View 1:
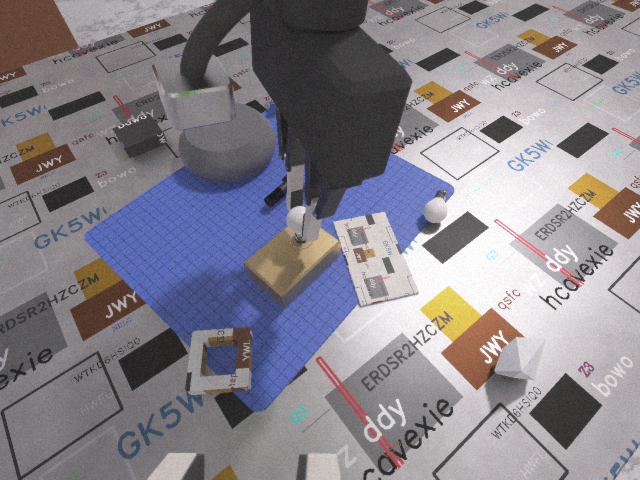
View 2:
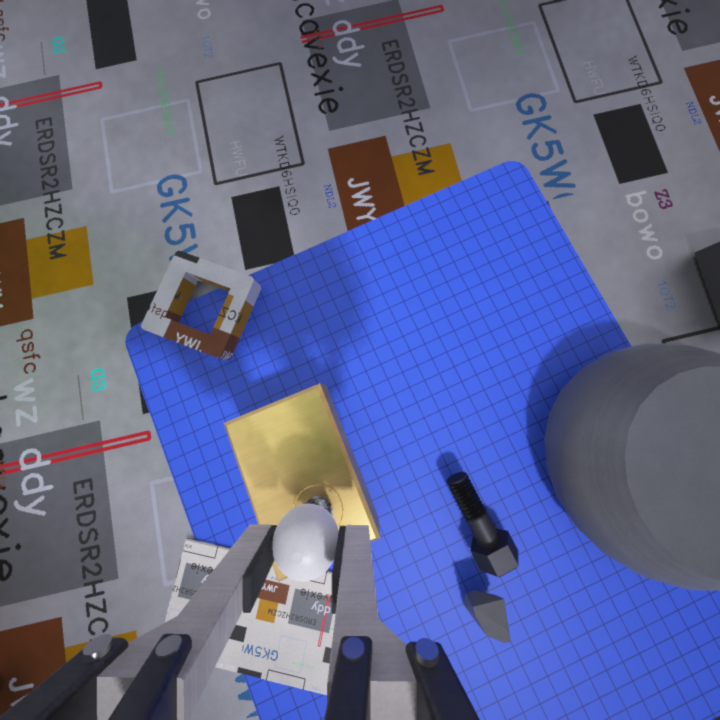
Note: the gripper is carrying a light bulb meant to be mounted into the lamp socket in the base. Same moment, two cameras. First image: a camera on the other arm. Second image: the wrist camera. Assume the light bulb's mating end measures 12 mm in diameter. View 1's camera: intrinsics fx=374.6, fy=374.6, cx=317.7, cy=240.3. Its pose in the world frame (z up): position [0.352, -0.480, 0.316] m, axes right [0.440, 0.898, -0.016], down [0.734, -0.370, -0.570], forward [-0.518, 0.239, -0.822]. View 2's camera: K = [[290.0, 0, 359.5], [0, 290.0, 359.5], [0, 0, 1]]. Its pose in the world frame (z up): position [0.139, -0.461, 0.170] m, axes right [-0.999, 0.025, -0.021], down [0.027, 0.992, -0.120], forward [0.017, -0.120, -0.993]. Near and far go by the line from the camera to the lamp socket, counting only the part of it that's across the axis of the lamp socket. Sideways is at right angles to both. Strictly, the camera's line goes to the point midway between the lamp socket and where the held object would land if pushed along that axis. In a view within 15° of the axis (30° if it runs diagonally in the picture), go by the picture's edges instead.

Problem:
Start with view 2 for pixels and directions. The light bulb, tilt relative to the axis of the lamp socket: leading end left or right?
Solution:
right

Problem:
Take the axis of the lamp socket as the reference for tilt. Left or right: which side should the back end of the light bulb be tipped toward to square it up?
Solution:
Right
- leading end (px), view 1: (301,236)
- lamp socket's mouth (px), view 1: (301,237)
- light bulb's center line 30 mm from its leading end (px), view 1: (299,217)
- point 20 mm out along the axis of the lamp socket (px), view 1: (300,224)
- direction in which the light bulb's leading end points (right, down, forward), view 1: [0.00, 0.54, 0.84]
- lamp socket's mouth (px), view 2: (317,511)
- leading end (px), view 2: (320,511)
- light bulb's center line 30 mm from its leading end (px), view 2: (304,545)
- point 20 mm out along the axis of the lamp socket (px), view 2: (309,531)
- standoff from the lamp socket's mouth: 0.4 mm
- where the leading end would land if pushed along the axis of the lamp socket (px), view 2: (320,511)
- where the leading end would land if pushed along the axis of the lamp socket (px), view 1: (301,236)

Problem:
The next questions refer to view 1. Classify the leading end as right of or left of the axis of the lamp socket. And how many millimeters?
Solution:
left, 0.5 mm
